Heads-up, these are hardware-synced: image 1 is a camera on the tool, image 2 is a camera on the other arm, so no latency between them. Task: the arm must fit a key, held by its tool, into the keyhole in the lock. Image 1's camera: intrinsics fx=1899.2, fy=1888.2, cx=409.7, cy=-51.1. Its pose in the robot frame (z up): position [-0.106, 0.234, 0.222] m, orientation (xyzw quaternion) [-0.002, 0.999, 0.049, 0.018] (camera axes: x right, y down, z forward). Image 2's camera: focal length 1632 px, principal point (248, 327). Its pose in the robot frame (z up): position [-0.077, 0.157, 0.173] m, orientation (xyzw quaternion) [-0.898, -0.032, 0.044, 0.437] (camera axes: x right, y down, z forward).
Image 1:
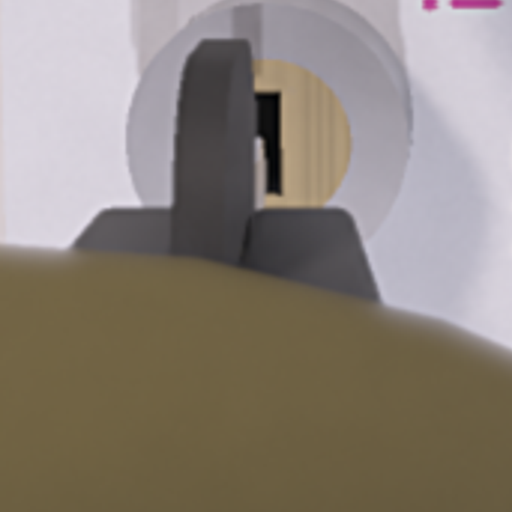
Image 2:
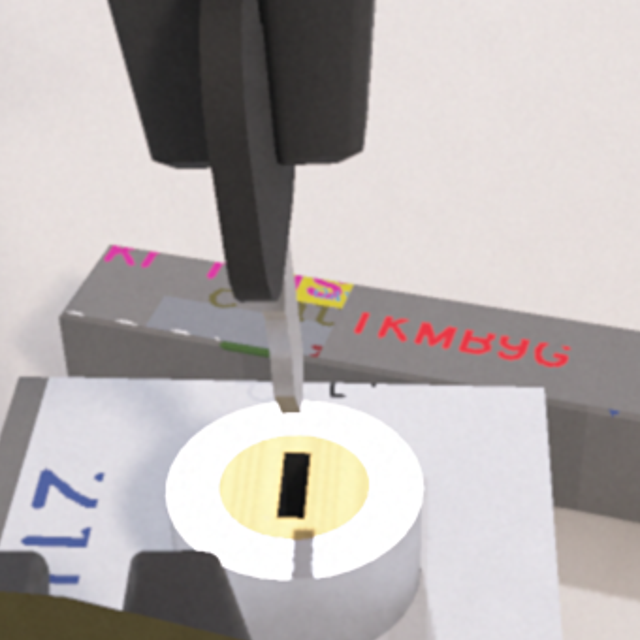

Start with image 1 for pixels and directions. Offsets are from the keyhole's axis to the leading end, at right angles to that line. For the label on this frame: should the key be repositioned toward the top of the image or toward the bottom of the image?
Top
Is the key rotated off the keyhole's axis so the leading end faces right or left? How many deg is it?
left, 3 deg
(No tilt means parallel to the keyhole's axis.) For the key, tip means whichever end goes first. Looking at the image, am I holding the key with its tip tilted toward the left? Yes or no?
Yes
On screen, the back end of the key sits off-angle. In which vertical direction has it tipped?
Up
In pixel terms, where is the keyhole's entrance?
(266, 142)
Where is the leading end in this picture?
(252, 177)
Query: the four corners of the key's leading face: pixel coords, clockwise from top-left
(241, 162), (264, 162), (264, 192), (241, 193)
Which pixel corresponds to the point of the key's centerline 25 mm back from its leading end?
(228, 247)
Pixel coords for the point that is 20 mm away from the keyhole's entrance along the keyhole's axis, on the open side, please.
(235, 198)
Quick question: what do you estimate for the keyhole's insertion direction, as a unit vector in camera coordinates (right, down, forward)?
[0.04, -0.10, 0.99]
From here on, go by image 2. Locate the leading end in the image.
(292, 405)
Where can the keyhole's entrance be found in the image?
(294, 485)
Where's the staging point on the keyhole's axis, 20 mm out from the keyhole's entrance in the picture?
(285, 311)
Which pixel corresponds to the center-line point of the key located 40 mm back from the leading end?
(242, 4)
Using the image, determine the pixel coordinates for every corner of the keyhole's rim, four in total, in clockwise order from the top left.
(283, 452), (311, 452), (305, 519), (276, 518)
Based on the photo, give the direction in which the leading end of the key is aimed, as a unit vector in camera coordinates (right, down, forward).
[0.11, 0.76, 0.64]
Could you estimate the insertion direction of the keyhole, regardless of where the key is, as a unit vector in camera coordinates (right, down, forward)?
[0.05, 0.79, 0.61]
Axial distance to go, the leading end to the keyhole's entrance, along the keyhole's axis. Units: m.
0.0088 m
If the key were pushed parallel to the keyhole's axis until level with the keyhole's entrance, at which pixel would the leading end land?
(295, 477)
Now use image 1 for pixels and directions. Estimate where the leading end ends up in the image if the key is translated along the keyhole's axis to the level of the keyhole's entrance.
(265, 154)
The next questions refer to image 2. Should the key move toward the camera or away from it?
toward
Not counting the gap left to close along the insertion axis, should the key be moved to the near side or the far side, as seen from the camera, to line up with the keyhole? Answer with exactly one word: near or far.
near
